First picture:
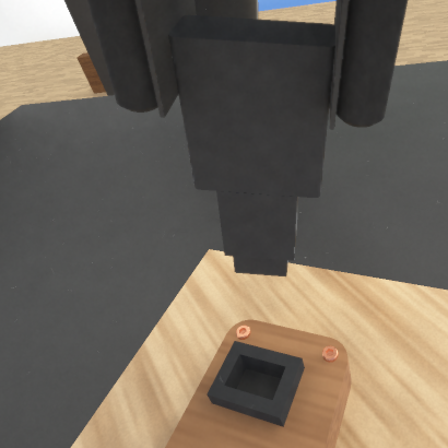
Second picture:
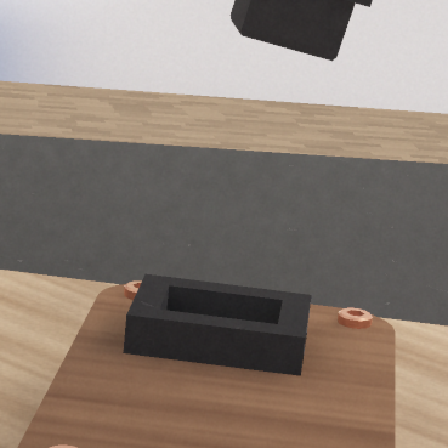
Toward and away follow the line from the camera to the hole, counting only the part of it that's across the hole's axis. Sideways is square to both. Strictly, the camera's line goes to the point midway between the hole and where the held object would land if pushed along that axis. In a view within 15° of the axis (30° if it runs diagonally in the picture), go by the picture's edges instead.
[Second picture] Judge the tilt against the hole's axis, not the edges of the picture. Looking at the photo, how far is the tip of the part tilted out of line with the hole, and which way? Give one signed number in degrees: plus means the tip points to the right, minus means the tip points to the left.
-12°
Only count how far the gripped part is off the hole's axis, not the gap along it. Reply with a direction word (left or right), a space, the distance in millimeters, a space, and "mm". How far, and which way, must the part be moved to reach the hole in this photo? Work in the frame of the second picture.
left 3.8 mm
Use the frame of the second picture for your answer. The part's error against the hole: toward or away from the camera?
Away
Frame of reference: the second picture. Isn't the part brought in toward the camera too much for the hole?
No
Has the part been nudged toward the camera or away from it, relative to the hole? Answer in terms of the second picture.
Away from it
